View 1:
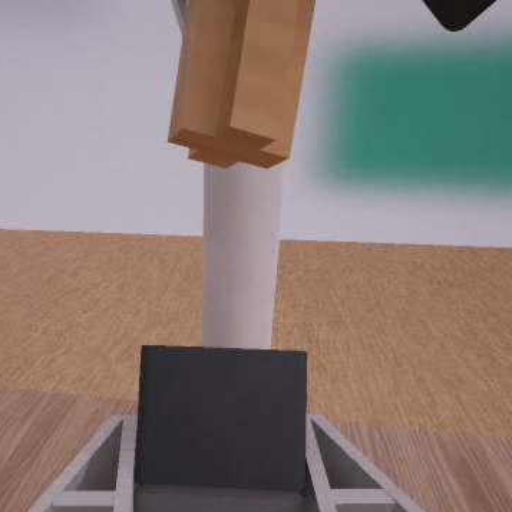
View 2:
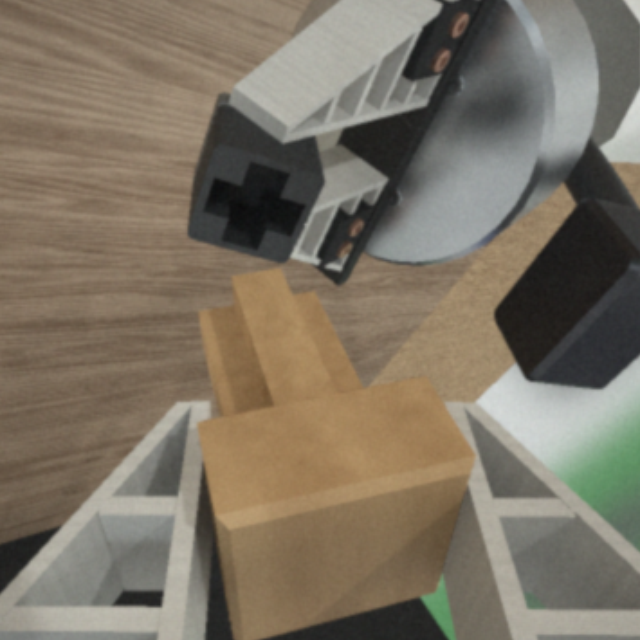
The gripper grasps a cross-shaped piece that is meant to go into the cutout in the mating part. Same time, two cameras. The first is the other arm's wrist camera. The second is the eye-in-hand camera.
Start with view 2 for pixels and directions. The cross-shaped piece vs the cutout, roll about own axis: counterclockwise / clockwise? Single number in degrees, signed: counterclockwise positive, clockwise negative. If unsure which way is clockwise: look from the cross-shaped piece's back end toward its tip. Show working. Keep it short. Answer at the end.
Across its tip, its midline runs from x=201, y=329 to x=314, y=309
Matched to the cutout, that would run from x=202, y=312 to x=310, y=326
So it's rolled about 21° counterclockwise
Final answer: 21
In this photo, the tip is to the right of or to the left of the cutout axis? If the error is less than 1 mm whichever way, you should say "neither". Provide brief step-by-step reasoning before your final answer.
Tip at x=258, y=319, cutout at x=254, y=208
Gap along the axis ≈ 31.1 mm
Pushed straight in, it lands at x=254, y=207
Its miss has a component of 0.2 px right
Scale that way ≈ 5.34 px/mm
Offset = 0.2 / 5.34 = 0.0 mm
Final answer: neither
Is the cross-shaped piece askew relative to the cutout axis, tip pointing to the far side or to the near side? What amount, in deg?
Far side, 3°
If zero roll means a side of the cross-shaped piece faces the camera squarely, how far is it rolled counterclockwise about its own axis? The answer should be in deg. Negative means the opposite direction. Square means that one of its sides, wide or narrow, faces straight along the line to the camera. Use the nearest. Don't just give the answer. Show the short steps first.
Across its tip, its midline runs from x=201, y=329 to x=314, y=309
Square to the camera, that would run from x=203, y=339 to x=313, y=299
So it's rolled about 13° clockwise
Final answer: -13
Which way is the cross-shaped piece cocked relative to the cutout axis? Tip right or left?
Left
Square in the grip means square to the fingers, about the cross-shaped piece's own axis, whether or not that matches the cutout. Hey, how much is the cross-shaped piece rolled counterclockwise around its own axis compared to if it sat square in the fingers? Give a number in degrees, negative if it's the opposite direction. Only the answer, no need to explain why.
1
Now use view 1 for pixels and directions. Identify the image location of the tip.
x=228, y=150
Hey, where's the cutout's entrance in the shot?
x=220, y=354
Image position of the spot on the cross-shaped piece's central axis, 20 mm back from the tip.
x=249, y=13
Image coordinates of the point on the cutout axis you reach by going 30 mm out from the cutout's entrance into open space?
x=227, y=157
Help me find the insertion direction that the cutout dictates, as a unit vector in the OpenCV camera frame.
[-0.04, 0.99, -0.10]
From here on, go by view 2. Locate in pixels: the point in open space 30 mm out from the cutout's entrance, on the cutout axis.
x=258, y=315
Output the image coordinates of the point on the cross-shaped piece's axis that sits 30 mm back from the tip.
x=318, y=484
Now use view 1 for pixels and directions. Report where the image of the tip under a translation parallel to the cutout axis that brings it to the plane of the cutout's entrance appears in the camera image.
x=221, y=354
